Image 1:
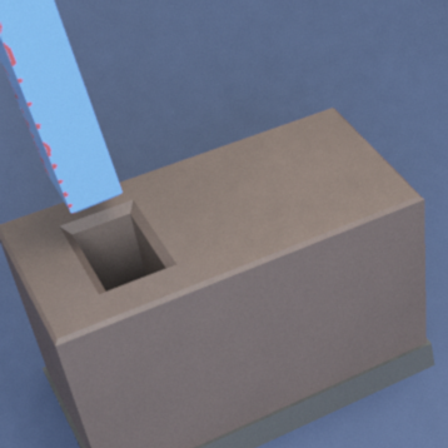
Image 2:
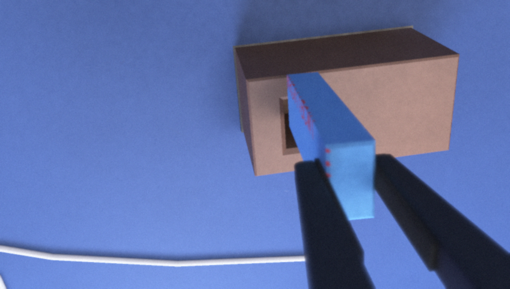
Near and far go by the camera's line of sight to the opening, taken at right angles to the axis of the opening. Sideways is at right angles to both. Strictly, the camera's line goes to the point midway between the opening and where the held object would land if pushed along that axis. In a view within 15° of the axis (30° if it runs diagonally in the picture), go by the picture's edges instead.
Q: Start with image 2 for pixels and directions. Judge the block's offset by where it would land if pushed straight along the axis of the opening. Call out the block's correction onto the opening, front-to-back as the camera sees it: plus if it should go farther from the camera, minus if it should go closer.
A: +12.6 mm
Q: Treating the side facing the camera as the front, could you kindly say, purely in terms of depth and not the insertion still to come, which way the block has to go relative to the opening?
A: Toward the back
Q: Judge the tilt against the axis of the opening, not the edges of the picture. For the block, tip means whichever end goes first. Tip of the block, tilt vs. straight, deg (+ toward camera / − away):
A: -6.7°
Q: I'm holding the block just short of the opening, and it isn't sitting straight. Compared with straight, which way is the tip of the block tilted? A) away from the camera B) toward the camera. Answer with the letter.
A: A
